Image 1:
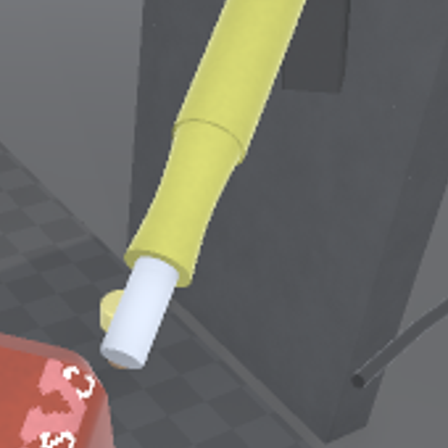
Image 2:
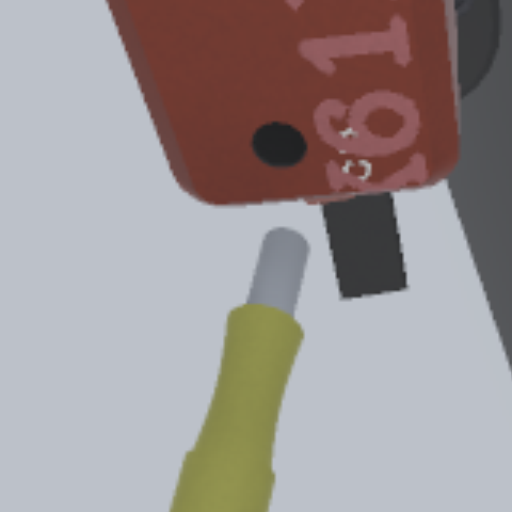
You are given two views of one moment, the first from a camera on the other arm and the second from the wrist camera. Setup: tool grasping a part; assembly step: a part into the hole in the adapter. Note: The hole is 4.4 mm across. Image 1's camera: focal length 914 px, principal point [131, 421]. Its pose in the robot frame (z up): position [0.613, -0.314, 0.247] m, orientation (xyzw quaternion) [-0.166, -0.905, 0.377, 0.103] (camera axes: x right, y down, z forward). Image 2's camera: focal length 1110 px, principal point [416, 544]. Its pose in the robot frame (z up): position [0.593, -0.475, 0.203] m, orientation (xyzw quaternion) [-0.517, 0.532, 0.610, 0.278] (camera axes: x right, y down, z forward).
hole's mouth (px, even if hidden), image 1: [34, 386]
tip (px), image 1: [121, 358]
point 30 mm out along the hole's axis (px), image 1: [126, 137]
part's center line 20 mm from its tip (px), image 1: [195, 174]
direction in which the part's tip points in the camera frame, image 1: [-0.36, 0.90, -0.24]
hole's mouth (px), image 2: [279, 145]
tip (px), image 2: [286, 243]
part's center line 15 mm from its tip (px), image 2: [251, 382]
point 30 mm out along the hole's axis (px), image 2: [249, 420]
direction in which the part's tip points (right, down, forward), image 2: [0.15, -0.89, 0.43]
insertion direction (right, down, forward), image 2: [0.01, -0.85, 0.53]
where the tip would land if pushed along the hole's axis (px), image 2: [290, 209]
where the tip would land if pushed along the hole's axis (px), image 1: [107, 401]
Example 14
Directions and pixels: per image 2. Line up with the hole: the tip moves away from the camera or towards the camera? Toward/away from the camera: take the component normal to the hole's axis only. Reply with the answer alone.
towards
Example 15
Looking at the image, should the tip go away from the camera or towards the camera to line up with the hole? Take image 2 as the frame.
towards
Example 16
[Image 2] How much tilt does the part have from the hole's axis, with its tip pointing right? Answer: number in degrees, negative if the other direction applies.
6.7
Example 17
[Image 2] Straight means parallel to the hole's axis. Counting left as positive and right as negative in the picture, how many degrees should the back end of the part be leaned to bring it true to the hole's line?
-6.7°
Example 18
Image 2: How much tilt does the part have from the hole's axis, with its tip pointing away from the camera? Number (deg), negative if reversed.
-7.7
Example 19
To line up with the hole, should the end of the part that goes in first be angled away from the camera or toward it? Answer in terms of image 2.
away
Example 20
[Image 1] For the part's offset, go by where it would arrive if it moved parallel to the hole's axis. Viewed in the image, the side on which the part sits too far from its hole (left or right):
Right
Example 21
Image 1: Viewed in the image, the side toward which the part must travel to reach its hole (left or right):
Left
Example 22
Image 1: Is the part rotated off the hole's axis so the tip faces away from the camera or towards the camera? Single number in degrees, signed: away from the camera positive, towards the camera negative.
9.7
